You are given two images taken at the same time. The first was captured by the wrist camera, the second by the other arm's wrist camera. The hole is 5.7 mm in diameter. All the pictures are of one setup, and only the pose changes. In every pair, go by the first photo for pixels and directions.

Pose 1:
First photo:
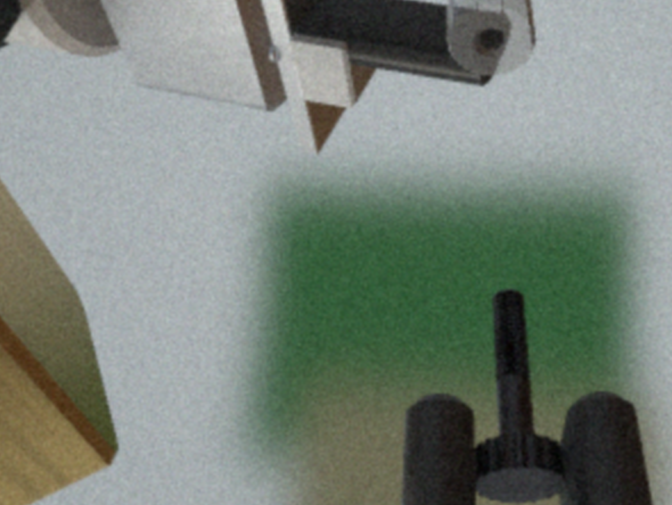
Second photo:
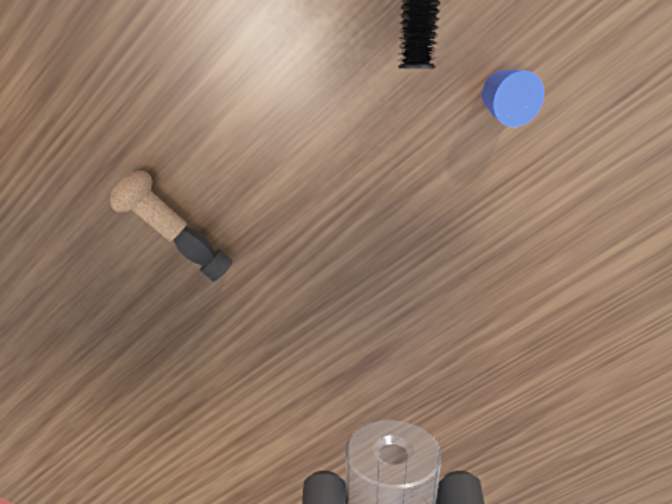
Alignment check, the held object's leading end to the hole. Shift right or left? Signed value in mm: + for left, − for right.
0.0
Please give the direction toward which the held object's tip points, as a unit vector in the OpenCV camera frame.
[-0.01, -0.72, 0.69]
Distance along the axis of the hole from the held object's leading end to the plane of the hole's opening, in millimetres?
64.4 mm

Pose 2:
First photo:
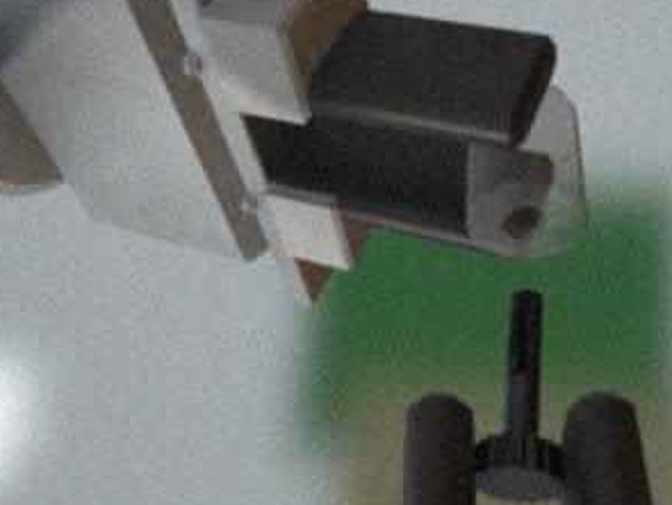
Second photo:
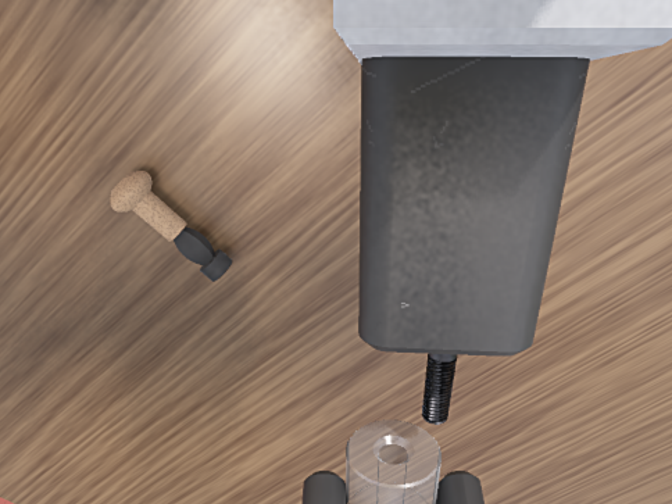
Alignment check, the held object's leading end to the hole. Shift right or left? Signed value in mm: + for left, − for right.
-0.3
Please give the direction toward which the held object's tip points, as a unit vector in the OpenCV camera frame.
[0.10, -0.72, 0.68]
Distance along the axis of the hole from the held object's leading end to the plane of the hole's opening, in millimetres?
8.6 mm
